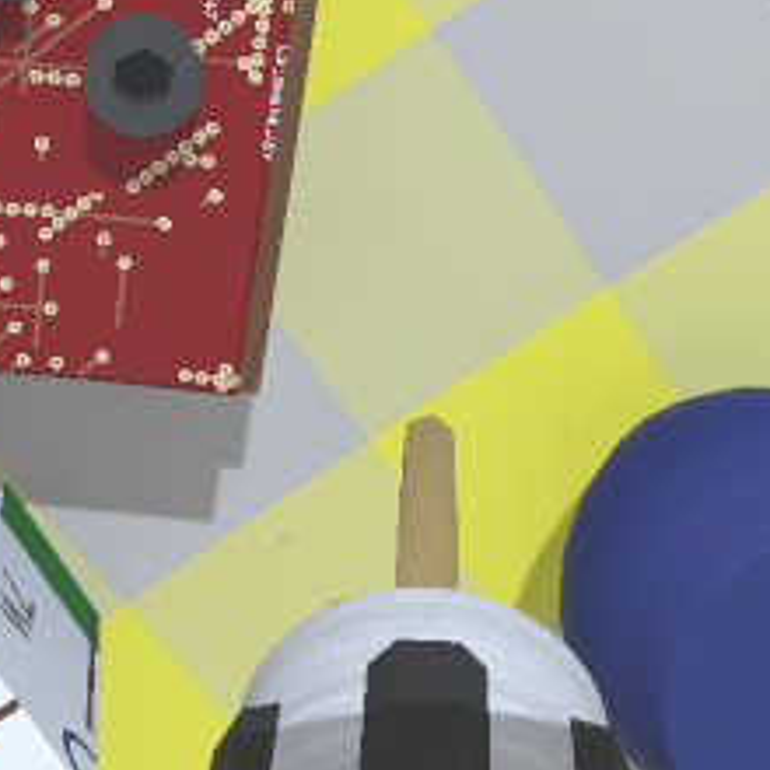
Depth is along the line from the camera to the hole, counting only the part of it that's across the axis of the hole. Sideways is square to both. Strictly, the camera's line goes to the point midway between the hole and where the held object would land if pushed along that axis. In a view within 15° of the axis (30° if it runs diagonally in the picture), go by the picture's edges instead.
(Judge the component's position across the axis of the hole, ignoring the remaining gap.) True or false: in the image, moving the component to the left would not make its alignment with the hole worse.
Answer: True
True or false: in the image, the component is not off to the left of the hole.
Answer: True
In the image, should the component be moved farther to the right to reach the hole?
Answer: No
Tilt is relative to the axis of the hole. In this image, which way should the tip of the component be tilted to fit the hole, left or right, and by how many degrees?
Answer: Left, 9 degrees
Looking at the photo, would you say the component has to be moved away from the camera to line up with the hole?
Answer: No
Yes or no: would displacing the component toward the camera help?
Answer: Yes
